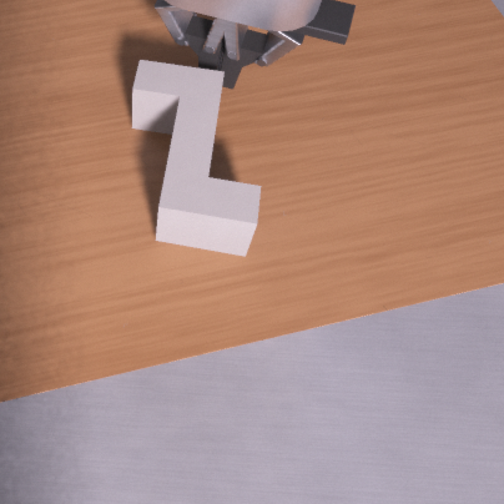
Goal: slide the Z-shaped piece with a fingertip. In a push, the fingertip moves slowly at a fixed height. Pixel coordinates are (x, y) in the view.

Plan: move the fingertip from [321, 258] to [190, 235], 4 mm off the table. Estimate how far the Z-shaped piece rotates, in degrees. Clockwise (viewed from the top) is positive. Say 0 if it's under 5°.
43
